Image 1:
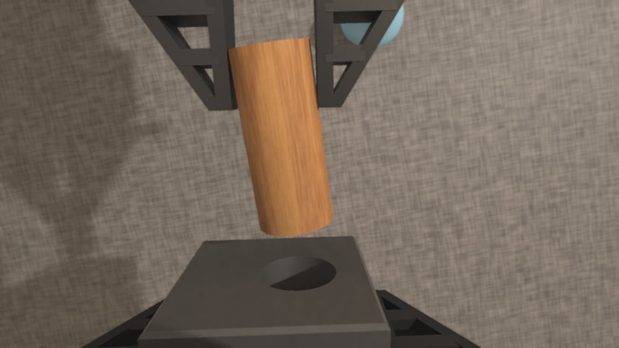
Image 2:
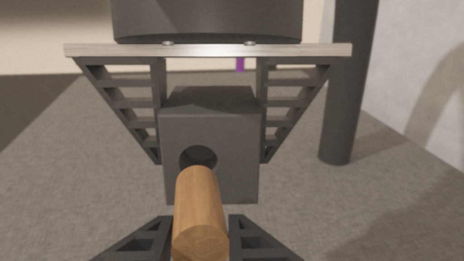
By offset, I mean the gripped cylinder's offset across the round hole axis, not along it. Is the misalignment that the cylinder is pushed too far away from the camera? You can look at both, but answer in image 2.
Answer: Yes
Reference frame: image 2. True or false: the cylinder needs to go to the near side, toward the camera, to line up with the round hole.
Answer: True
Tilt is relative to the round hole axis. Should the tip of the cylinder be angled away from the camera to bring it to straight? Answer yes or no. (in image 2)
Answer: no
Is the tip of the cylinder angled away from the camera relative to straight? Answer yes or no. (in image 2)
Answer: yes
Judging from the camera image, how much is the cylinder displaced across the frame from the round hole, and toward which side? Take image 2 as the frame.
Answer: 0.7 mm toward the right
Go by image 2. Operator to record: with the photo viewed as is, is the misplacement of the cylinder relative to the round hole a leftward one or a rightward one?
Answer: Rightward
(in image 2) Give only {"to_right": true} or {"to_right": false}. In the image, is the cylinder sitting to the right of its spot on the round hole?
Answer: {"to_right": true}
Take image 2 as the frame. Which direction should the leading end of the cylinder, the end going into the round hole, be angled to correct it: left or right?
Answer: right
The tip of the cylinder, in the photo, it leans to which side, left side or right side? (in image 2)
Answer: left
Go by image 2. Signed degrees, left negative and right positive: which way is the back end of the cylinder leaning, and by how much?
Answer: +6°
